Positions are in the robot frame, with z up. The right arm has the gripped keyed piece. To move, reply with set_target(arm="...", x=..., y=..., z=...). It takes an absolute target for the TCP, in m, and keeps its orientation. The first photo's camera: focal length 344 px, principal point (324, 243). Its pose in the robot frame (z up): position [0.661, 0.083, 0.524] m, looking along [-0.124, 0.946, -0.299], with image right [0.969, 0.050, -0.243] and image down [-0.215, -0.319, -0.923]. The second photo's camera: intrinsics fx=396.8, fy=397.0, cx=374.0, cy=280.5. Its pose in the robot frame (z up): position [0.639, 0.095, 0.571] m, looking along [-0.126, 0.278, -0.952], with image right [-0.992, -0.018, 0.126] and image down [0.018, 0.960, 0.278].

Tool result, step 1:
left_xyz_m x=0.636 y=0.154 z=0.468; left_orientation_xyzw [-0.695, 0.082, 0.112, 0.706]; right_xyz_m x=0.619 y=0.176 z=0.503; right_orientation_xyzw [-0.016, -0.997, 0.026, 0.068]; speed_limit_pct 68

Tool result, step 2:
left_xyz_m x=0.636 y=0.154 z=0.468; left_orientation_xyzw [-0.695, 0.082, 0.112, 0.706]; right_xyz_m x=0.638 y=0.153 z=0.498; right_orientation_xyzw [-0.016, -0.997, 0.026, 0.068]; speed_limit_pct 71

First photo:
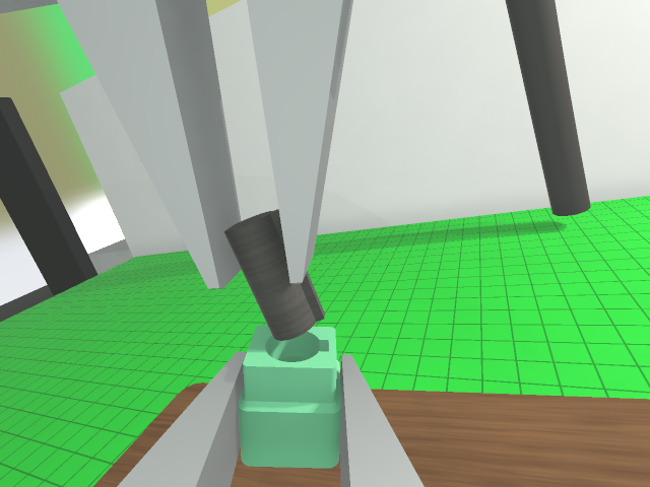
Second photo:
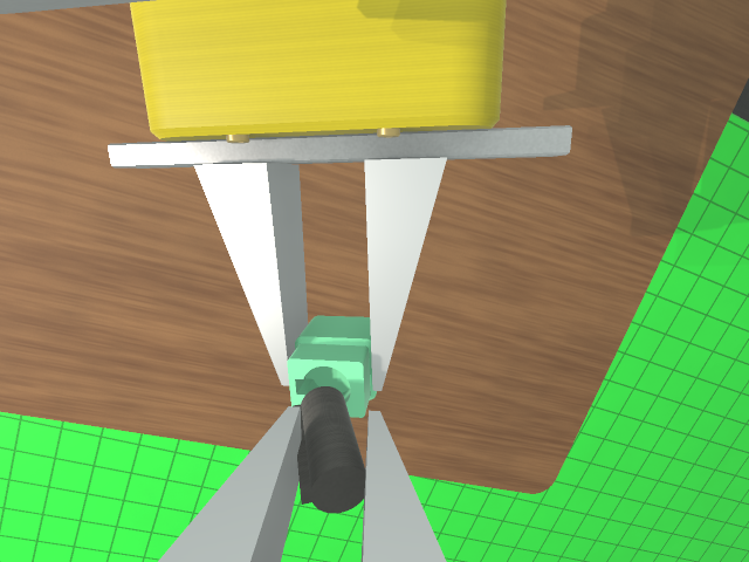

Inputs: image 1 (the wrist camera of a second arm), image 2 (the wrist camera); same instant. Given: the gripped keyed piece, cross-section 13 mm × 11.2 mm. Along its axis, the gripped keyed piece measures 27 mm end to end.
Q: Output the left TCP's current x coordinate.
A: 0.636 m

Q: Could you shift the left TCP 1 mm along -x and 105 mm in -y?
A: set_target(arm="left", x=0.635, y=0.049, z=0.468)
